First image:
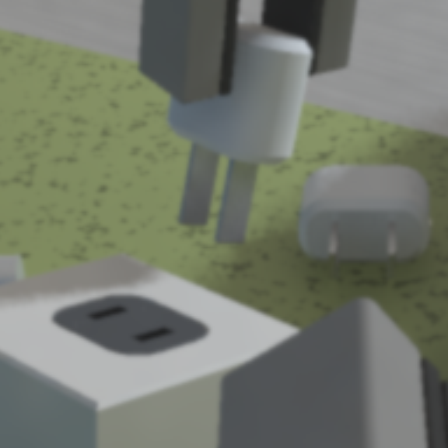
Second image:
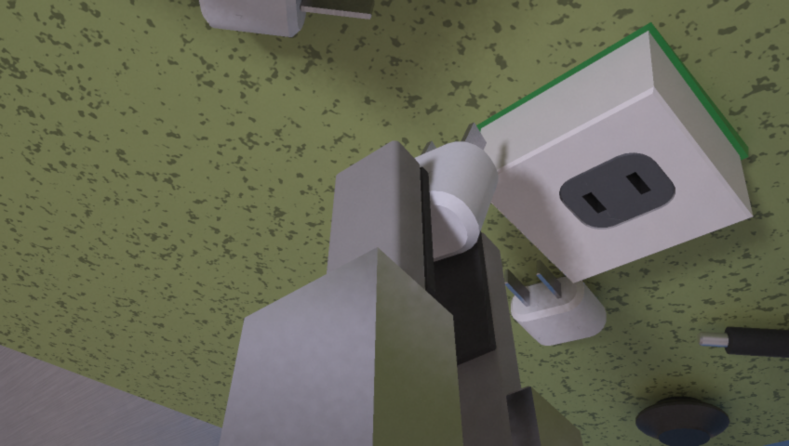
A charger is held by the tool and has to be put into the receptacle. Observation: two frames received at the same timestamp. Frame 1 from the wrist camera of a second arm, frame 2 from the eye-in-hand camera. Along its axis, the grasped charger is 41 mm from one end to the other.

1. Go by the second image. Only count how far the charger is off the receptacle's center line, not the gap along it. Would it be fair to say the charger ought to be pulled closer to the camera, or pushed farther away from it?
pushed
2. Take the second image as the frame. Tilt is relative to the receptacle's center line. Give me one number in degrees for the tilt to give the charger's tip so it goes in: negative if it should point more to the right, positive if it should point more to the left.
+5.9°
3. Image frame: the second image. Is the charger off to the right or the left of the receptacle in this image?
The left
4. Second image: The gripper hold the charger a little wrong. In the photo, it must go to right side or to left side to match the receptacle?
Right side
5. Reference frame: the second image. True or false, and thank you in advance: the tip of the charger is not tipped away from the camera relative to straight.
False
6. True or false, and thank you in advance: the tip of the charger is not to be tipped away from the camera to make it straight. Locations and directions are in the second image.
True
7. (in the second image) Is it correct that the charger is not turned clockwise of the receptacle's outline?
No
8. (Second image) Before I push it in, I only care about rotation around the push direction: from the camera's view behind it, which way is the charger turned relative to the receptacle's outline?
Clockwise
